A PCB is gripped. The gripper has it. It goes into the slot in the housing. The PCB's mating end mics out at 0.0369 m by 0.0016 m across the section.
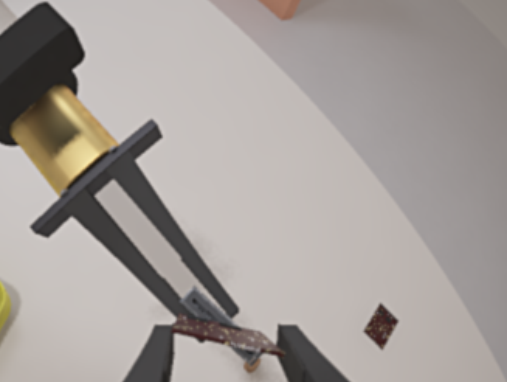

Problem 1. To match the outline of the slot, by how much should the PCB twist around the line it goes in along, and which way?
Clockwise, 29°.

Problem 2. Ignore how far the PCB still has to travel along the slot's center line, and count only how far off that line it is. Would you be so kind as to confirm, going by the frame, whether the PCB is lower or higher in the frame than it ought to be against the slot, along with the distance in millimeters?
Higher, 2.3 mm

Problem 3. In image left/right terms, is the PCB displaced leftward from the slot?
Yes

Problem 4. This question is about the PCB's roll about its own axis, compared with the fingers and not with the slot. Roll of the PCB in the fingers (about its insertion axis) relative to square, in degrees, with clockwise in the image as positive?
12°

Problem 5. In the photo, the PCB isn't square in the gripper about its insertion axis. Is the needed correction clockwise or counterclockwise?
Counterclockwise

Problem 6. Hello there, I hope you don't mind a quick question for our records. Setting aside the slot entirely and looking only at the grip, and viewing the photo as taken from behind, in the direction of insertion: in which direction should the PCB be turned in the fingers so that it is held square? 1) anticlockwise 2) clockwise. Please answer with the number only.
1
